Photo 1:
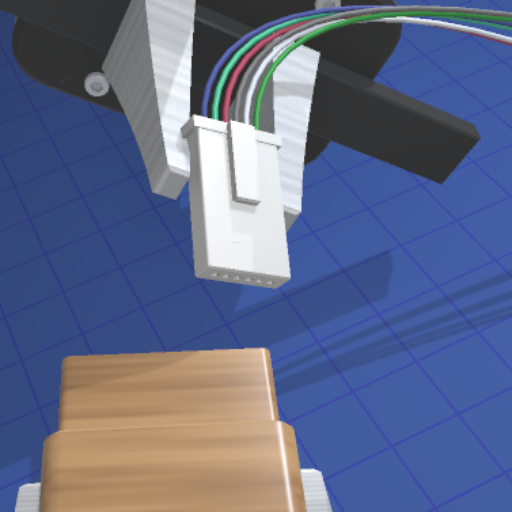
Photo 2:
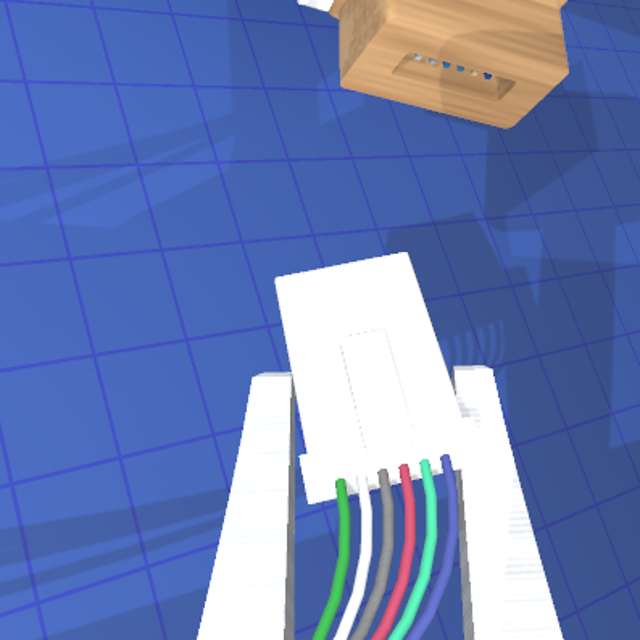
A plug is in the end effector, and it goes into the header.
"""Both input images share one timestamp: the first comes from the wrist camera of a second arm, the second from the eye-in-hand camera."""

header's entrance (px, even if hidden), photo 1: (168, 389)
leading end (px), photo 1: (243, 278)
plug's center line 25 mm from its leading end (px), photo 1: (231, 137)
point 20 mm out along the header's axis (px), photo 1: (163, 277)
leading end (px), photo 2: (343, 276)
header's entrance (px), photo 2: (454, 78)
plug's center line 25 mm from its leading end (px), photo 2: (391, 462)
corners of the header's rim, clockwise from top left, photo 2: (408, 51), (518, 81), (497, 102), (389, 74)
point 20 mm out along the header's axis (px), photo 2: (466, 220)
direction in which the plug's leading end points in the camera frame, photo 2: [-0.24, -0.62, 0.74]
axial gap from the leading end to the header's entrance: 26.1 mm
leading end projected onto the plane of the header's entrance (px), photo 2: (340, 85)
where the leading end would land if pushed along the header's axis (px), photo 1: (261, 416)

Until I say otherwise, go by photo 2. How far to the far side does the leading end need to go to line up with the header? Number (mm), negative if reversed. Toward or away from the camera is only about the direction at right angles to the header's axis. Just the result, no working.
-0.4

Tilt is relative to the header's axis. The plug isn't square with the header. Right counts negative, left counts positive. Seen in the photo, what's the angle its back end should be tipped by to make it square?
11.2°

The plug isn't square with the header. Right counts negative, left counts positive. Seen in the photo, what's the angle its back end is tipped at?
-11.2°

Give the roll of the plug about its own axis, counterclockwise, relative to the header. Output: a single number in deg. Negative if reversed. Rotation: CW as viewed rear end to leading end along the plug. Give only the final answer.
26.8

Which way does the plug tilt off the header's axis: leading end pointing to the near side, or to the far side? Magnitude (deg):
far side, 19.8 degrees

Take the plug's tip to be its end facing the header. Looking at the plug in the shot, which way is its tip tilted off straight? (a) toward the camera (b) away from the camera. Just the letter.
b

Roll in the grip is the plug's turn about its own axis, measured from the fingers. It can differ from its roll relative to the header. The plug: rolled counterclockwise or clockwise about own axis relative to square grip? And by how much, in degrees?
counterclockwise, 3.0 degrees

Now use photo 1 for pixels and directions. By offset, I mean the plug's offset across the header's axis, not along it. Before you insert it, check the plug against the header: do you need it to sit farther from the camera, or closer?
Closer

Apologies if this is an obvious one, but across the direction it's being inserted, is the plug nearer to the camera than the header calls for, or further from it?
further
